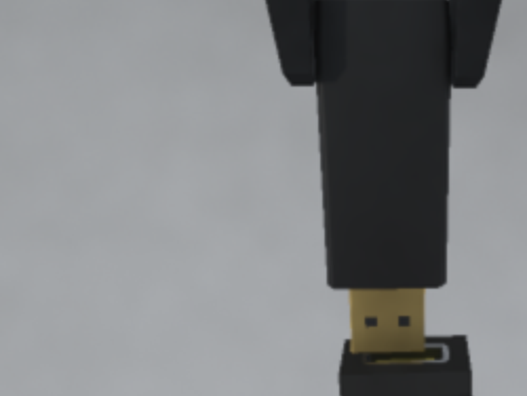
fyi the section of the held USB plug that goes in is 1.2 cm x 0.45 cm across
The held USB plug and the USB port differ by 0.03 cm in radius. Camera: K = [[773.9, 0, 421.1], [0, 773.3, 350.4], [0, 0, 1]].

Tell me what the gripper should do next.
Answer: Twist the held USB plug 2° clockwise, as seen from its tail end. Shift the held USB plug 3 mm to the right and 1 mm nearer to the camera. Then guide it straight in.
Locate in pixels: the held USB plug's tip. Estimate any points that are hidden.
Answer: (388, 346)
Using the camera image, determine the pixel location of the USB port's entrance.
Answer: (405, 354)
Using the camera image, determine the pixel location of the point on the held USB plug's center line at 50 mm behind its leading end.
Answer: (382, 20)
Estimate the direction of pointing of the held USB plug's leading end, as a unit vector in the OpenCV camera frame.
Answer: [-0.01, 0.89, 0.46]
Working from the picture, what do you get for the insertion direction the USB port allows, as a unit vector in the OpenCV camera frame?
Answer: [0.03, 0.90, 0.44]
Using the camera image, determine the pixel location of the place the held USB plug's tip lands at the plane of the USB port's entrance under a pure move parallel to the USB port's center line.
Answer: (388, 351)
